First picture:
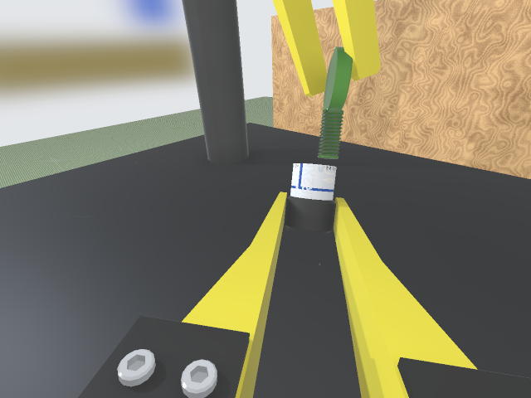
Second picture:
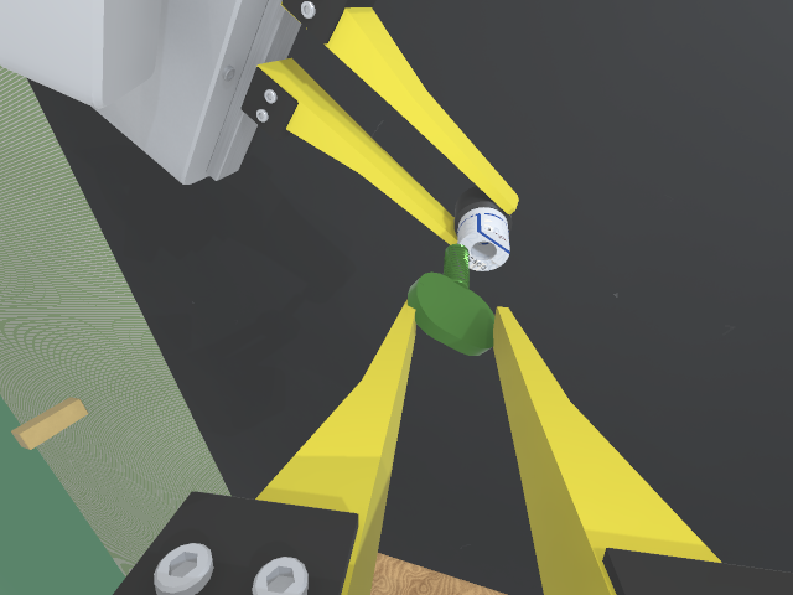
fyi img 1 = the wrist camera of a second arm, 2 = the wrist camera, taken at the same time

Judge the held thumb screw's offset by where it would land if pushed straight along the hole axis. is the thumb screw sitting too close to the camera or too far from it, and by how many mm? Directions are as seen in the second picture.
too close to the camera, 1.9 mm

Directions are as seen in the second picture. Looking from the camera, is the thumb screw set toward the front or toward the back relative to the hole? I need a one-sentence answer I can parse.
It is set toward the front.

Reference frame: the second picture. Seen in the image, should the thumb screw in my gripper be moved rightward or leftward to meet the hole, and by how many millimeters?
Rightward, 8.4 mm

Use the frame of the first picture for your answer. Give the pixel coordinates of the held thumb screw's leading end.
(327, 158)

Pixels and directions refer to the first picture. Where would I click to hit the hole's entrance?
(314, 165)

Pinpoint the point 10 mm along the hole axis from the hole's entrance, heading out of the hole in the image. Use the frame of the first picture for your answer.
(317, 140)

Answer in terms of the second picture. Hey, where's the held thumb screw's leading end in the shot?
(457, 252)

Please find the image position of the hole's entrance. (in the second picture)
(483, 251)

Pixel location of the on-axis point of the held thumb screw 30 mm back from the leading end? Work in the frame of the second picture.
(453, 323)

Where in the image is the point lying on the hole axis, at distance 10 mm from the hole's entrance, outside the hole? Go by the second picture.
(483, 272)

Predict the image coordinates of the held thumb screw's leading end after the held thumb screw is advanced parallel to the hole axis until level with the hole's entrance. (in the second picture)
(457, 247)

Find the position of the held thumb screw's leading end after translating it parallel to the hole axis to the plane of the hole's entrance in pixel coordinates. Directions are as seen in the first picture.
(327, 165)

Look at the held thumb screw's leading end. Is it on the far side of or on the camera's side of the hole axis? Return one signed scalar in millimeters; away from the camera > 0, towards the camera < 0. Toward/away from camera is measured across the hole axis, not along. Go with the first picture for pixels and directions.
-7.3

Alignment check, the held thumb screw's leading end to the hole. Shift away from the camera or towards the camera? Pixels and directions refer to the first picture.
Away

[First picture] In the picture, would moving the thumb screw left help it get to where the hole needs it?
Yes

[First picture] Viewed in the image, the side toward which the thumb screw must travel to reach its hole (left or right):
Left
